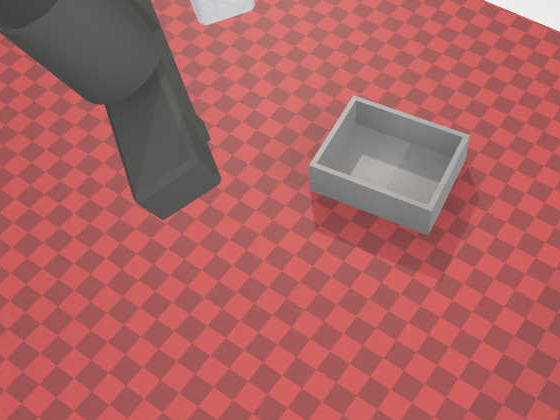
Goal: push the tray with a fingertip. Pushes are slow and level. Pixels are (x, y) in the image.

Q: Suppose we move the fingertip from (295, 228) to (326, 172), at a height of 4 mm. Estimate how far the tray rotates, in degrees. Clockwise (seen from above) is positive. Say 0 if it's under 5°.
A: 15

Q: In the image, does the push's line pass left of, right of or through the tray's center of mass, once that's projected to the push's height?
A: Left of it
